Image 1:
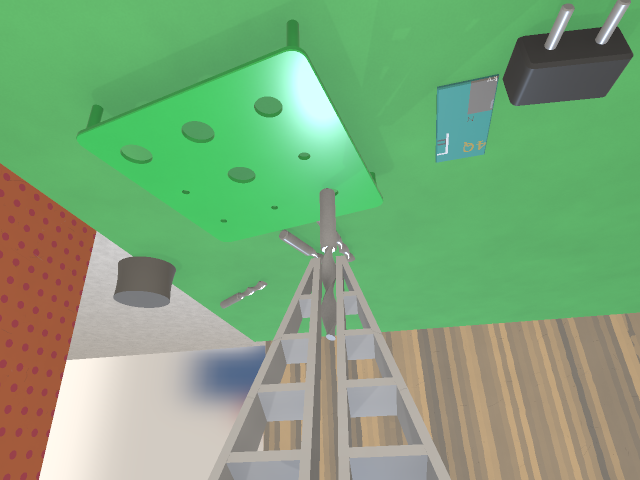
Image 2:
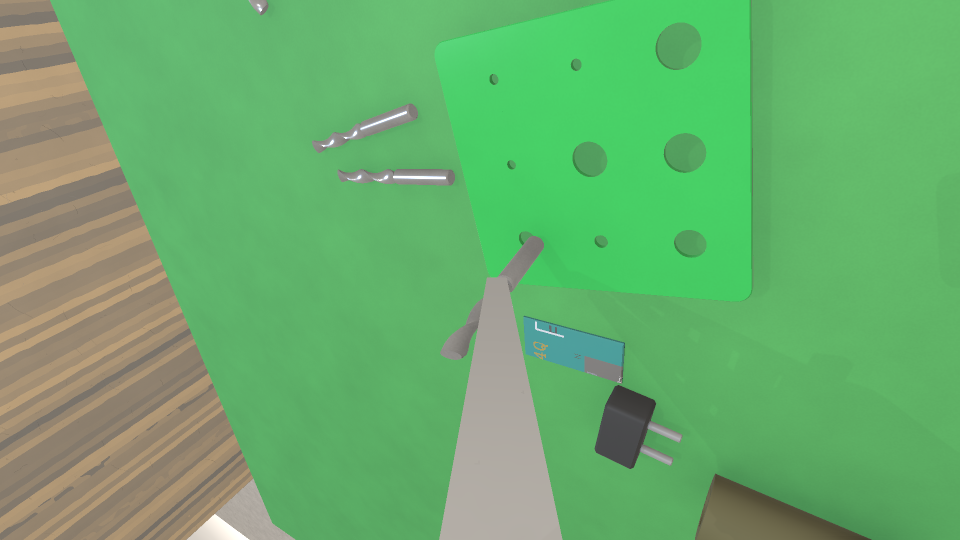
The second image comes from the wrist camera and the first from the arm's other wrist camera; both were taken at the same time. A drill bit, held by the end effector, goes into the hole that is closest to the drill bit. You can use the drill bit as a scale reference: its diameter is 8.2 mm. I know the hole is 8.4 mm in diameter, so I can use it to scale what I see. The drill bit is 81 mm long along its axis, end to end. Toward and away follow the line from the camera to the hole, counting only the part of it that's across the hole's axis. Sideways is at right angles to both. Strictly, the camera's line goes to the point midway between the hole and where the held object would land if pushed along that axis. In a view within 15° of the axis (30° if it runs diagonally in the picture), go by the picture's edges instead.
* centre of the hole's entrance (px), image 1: (330, 192)
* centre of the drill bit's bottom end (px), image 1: (327, 192)
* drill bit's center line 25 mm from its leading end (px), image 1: (328, 230)
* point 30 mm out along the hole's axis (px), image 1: (333, 240)
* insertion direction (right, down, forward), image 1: [-0.03, -0.90, 0.44]
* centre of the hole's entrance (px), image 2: (526, 239)
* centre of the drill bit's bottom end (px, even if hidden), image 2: (536, 243)
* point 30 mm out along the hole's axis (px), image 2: (494, 270)
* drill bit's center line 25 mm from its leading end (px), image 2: (515, 270)
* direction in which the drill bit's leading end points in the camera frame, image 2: [0.43, -0.49, 0.76]
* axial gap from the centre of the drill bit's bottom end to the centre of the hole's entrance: 3.3 mm
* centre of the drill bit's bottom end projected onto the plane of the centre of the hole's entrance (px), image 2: (539, 240)
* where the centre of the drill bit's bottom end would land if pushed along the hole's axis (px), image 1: (326, 186)
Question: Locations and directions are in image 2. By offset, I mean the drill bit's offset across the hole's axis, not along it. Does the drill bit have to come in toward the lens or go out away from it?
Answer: out
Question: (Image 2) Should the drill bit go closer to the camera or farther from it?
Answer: Farther
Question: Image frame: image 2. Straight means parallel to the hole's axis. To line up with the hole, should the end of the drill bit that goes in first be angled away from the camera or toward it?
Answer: toward
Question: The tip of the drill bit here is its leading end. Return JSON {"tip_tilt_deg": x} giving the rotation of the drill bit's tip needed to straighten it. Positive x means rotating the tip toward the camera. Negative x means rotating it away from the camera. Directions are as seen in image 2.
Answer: {"tip_tilt_deg": 4}
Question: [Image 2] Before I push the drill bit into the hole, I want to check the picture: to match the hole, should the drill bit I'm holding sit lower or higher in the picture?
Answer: higher
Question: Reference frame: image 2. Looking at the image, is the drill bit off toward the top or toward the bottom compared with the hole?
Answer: It's off toward the bottom of the image.
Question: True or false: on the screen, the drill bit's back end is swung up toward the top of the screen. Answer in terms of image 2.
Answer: False
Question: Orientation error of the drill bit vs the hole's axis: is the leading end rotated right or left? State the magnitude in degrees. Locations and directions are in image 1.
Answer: right, 1°
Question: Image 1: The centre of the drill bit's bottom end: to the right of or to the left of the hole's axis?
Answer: left
